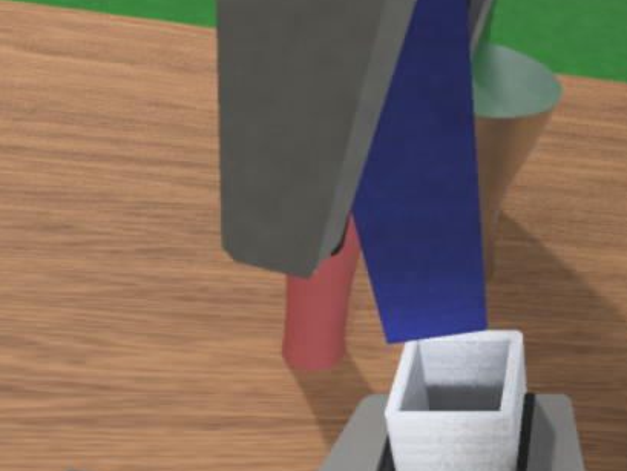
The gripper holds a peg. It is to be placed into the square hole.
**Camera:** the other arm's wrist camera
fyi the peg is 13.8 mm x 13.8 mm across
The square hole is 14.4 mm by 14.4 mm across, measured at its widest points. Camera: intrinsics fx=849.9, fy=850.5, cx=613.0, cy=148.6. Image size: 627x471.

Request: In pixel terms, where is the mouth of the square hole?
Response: (457, 372)

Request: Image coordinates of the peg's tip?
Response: (434, 295)

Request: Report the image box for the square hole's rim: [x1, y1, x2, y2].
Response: [398, 338, 510, 409]

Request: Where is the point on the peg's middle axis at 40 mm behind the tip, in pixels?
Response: (406, 114)

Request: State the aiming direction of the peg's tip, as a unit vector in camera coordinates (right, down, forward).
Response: [-0.09, 0.63, 0.77]

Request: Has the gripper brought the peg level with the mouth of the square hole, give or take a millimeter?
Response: No

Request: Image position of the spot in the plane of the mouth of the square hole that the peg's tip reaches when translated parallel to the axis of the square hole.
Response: (443, 357)

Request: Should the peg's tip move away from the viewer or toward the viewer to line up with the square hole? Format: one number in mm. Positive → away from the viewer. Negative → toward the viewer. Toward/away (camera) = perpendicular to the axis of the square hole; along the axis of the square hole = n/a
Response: -3.7

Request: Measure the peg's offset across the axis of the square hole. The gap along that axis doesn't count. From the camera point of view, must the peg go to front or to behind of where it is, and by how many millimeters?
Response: To front, 3.7 mm

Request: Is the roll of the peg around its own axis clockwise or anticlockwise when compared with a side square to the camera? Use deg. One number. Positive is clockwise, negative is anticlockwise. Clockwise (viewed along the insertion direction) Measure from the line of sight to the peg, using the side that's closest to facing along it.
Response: +4

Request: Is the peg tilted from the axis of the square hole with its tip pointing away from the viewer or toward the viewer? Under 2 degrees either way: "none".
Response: Away

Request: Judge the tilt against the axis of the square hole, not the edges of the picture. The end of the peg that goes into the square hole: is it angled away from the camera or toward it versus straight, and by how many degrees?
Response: Away from the camera, 21°

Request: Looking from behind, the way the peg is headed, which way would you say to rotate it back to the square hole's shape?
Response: Clockwise.

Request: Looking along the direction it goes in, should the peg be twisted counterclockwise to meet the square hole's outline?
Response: No.

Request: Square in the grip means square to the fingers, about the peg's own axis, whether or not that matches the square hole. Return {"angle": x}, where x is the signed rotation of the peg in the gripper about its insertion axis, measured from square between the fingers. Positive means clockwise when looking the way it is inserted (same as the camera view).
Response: {"angle": -15}

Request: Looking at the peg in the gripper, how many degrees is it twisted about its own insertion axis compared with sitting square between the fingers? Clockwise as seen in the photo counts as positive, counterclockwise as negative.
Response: -15°
